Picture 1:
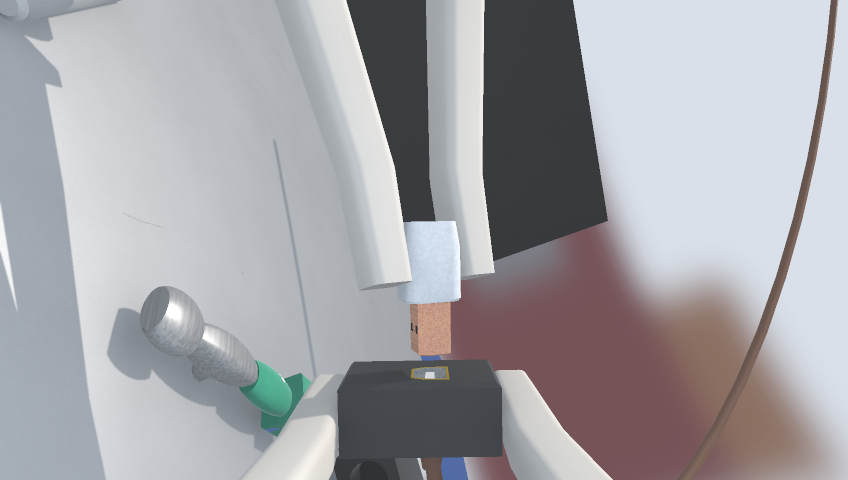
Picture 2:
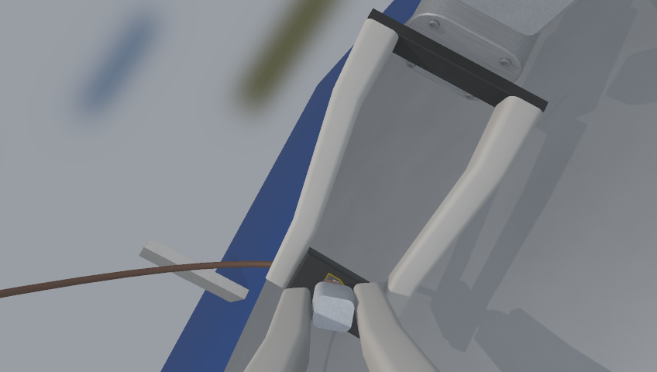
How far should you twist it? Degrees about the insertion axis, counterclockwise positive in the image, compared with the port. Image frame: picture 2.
-20
